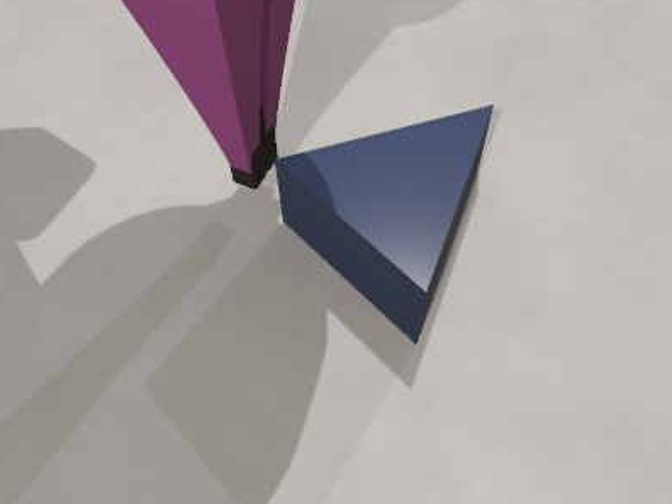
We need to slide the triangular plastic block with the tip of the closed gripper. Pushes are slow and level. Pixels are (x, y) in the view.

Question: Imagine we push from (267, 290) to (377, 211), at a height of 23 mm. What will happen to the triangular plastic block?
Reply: It slides along with almost no turn.
